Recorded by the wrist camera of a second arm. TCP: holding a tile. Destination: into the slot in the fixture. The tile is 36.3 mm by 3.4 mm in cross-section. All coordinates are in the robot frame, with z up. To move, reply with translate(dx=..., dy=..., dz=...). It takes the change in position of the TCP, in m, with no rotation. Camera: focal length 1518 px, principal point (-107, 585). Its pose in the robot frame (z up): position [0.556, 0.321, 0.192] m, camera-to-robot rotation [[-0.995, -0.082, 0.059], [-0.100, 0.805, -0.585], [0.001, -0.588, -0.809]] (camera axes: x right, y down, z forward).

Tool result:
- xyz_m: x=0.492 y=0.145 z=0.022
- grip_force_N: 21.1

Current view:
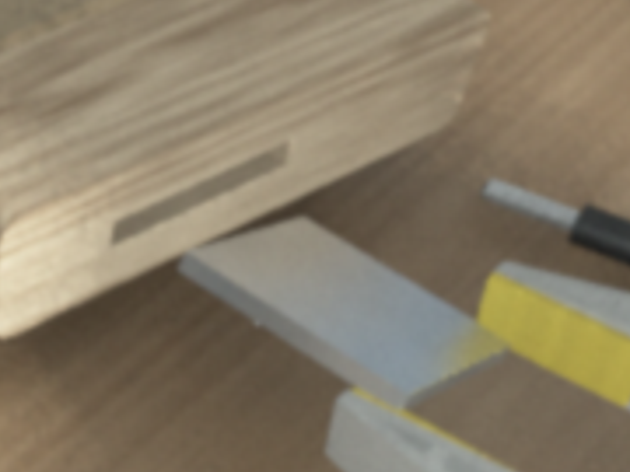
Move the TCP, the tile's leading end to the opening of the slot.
translate(dx=0.006, dy=-0.010, dz=0.001)
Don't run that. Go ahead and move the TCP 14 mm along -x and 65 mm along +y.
translate(dx=-0.014, dy=0.065, dz=0.000)
